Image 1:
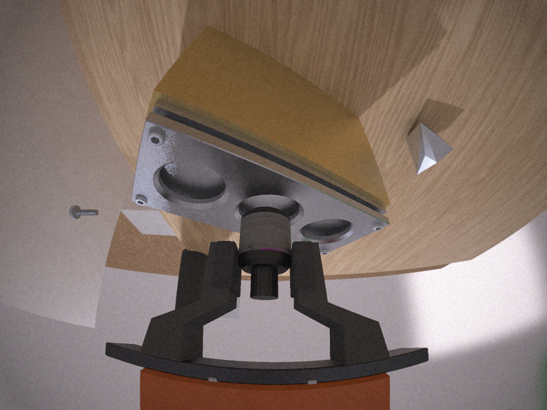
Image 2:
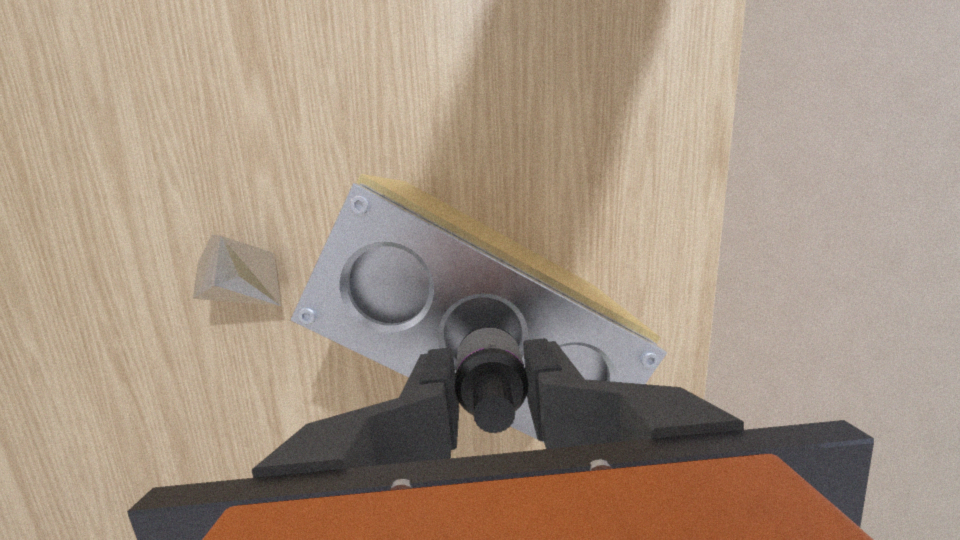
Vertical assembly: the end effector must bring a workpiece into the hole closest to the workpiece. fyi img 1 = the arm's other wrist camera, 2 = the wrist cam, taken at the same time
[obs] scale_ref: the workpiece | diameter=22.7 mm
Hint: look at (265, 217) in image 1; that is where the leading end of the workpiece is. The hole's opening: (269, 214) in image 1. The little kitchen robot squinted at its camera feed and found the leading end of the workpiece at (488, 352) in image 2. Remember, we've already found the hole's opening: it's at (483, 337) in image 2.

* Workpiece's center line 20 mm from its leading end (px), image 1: (264, 257)
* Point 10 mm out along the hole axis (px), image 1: (268, 232)
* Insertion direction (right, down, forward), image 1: [-0.01, -0.85, 0.52]
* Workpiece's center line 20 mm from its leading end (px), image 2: (491, 380)
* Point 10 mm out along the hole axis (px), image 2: (483, 348)
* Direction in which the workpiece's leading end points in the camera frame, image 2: [-0.02, -0.21, 0.98]
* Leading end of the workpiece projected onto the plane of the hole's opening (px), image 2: (488, 348)
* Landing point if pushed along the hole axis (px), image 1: (265, 209)
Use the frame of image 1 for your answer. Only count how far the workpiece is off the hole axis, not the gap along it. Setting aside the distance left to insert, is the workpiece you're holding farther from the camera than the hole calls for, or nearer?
Nearer
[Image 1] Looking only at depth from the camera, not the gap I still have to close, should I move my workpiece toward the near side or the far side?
Toward the far side.
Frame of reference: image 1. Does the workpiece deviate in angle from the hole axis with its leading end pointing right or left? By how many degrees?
0°
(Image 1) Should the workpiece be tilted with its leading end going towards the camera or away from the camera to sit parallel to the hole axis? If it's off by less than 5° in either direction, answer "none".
none
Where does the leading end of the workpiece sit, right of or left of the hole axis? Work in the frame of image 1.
Left
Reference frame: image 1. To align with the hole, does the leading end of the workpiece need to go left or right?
Right
